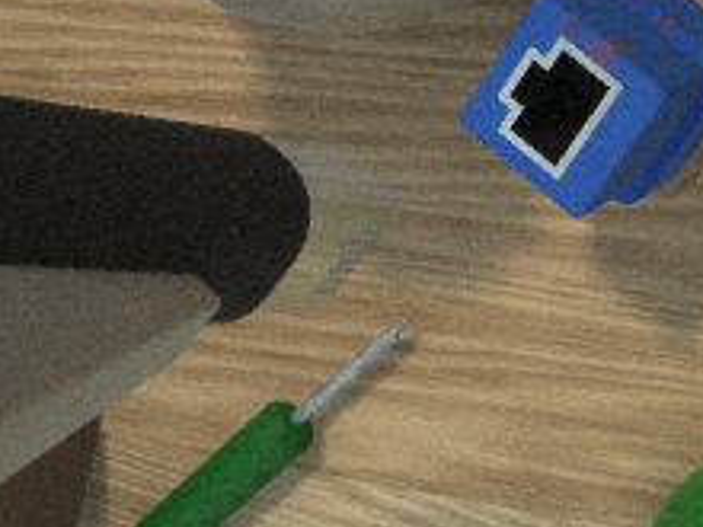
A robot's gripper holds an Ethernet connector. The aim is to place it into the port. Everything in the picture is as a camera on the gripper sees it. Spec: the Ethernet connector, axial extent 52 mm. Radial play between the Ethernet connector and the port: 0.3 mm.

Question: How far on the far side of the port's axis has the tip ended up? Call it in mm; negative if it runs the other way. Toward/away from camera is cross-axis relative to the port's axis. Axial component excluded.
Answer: -1.9

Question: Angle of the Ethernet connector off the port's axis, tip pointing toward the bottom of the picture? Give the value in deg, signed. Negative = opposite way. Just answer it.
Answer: +13

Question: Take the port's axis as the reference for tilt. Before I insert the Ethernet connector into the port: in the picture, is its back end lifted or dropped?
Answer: Lifted

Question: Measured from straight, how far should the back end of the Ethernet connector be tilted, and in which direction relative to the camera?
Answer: 9°, away from the camera
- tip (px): (338, 230)
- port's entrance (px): (559, 108)
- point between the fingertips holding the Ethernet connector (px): (121, 241)
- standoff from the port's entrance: 50.3 mm
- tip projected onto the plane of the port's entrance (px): (581, 120)
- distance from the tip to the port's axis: 3.0 mm
